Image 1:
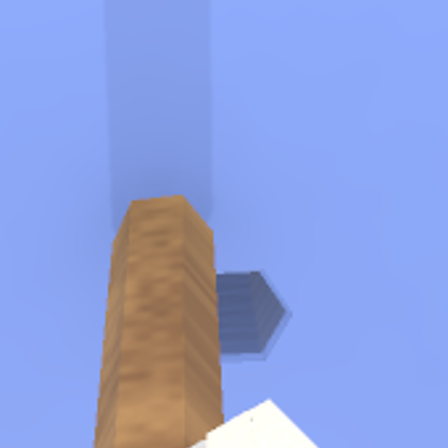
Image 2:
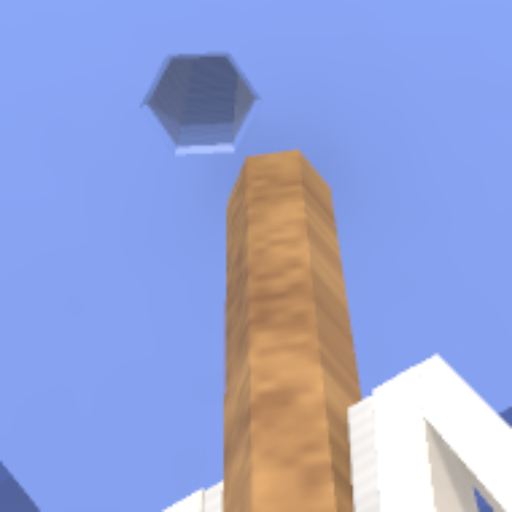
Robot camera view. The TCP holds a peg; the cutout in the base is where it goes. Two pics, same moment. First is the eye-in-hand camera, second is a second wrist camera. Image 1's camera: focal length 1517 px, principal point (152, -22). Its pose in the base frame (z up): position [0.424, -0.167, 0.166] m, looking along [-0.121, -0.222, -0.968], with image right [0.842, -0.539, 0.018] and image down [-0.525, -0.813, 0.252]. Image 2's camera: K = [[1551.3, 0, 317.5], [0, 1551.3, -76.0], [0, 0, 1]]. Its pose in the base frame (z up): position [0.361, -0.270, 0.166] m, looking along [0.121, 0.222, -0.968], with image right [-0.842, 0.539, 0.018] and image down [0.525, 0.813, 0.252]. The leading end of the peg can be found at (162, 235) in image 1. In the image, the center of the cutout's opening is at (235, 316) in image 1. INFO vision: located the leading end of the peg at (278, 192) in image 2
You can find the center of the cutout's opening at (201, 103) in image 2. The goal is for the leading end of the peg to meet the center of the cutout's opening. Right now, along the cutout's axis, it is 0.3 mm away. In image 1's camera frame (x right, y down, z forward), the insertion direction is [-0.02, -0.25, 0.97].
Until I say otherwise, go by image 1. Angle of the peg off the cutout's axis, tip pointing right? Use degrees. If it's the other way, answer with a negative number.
2
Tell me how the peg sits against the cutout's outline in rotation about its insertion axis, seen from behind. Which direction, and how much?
Counterclockwise, 5 degrees
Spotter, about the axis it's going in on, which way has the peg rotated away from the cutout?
Counterclockwise
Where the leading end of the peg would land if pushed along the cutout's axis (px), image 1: (162, 233)
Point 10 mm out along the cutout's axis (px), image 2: (194, 146)
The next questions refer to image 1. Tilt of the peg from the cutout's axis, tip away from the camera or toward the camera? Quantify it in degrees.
1° toward
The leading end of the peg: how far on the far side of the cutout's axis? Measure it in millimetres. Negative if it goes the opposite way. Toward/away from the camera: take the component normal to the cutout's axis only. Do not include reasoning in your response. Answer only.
-9.4
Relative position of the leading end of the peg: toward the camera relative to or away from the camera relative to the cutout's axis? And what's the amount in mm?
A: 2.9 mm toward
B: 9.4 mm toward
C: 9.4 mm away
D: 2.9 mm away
B
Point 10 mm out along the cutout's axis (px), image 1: (243, 368)
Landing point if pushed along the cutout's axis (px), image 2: (278, 191)
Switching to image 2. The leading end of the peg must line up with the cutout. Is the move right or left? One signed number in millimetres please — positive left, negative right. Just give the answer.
7.7
